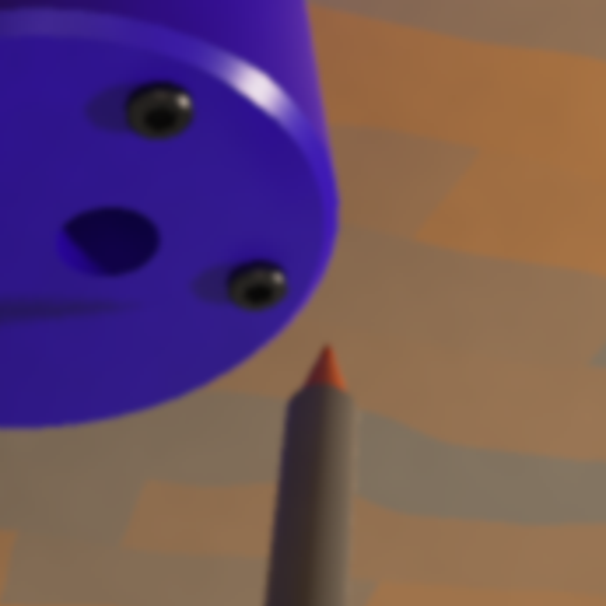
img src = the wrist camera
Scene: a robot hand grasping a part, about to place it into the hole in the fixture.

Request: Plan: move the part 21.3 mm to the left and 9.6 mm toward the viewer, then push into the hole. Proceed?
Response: Not yet. Swing the part's rear end 9° to the right and 18° away from the viewer, pivoting on its leading end. Then make that move, and slide it straight in.
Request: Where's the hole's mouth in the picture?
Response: (108, 242)
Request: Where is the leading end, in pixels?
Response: (327, 347)
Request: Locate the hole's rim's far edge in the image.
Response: (113, 276)
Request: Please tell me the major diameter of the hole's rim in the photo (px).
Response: 105 px
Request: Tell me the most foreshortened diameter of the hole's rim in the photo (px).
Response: 70 px
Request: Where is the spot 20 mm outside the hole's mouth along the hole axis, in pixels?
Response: (113, 401)
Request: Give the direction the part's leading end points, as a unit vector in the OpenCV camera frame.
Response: [0.00, -0.39, 0.92]
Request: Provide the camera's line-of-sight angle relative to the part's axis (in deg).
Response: 34°
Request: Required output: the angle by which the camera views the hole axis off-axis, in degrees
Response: 48°
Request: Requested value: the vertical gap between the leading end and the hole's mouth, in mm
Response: 9.0 mm
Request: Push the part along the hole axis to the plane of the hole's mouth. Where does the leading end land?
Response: (317, 281)
